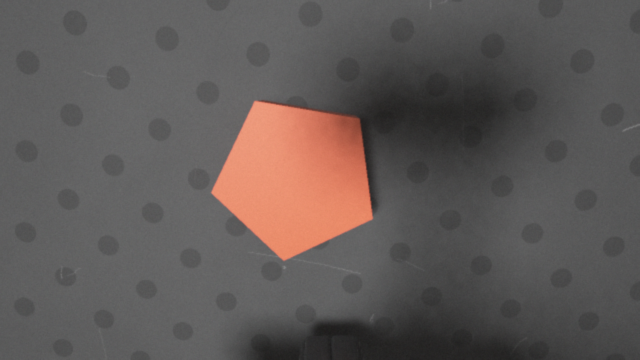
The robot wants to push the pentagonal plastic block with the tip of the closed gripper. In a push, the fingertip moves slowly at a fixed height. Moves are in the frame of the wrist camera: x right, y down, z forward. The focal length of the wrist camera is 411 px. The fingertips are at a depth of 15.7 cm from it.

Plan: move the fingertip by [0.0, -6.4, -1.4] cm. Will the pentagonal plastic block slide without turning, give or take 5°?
No

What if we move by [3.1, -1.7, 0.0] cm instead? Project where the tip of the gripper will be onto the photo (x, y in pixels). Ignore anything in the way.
[411, 311]

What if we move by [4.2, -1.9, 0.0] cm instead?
[441, 308]
